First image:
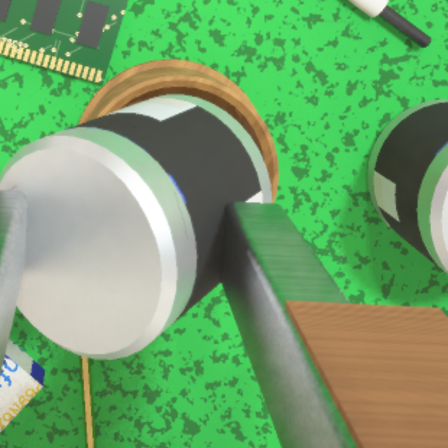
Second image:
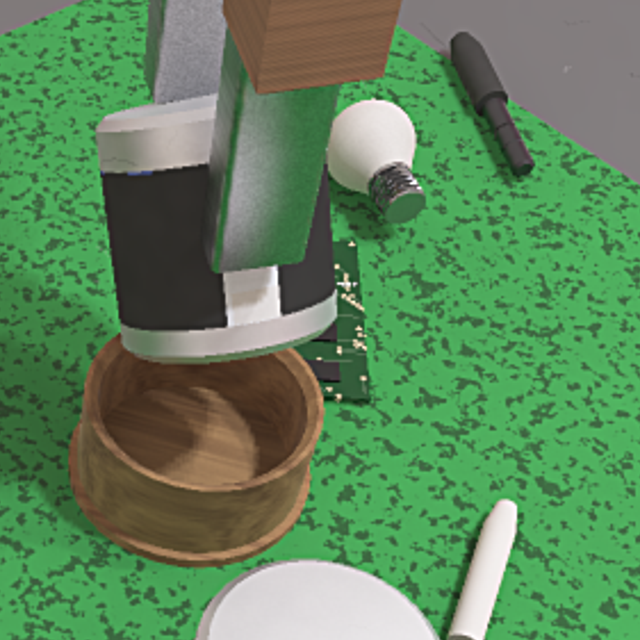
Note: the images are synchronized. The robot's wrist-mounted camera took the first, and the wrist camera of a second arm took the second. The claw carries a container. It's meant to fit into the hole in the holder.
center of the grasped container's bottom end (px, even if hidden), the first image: (187, 183)
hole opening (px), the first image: (178, 175)
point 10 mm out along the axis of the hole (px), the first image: (182, 184)
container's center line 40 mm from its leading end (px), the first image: (95, 237)
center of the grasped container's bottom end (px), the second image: (228, 336)
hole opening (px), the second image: (203, 397)
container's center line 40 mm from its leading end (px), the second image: (209, 144)
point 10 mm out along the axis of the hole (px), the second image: (210, 366)
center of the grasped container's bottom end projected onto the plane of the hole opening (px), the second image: (214, 396)
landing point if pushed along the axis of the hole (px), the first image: (179, 166)
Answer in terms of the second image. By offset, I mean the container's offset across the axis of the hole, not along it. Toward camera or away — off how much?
1 mm away from the camera.
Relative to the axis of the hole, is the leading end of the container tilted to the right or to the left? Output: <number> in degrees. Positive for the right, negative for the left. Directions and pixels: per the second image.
18
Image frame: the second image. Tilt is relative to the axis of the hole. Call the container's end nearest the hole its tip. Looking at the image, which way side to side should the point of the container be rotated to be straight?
Left
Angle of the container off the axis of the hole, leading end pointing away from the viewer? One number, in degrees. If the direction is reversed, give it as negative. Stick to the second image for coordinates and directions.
-30
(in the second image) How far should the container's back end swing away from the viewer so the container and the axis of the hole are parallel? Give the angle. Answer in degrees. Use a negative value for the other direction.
-30
